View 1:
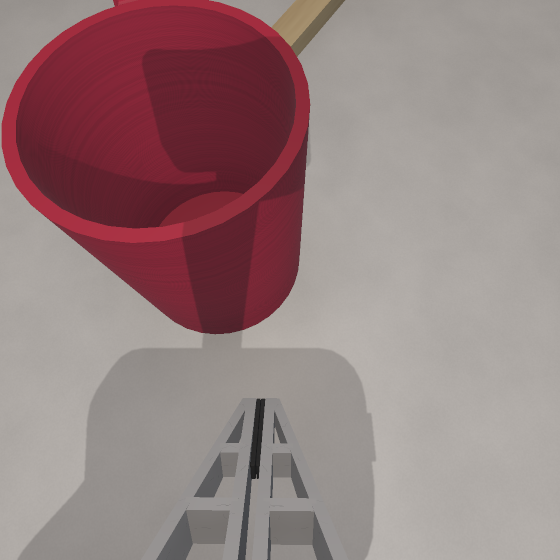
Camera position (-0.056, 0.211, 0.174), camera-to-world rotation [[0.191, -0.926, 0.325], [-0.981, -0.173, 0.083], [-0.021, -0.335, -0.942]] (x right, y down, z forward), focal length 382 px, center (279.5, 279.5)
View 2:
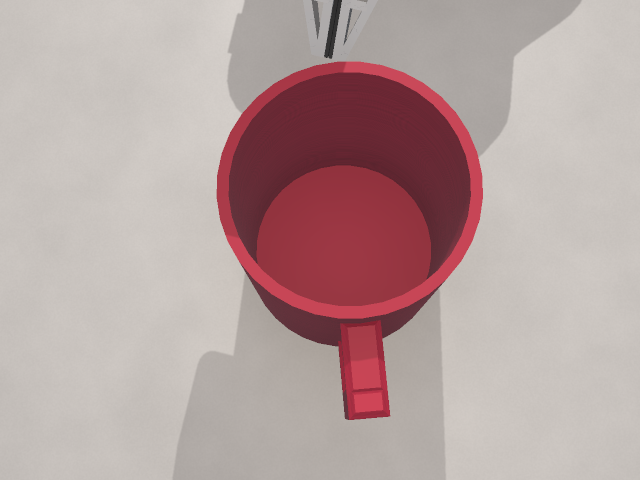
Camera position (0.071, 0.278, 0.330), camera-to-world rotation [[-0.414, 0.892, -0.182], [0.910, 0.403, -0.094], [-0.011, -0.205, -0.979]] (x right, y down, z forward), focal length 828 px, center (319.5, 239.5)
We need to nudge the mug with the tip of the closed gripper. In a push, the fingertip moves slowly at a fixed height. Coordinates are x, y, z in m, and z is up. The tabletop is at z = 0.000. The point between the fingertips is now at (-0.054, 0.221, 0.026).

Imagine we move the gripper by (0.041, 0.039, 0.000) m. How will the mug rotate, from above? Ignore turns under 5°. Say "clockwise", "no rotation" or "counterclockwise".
clockwise

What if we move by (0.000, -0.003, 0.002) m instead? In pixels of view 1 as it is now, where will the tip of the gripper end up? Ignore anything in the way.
(268, 406)
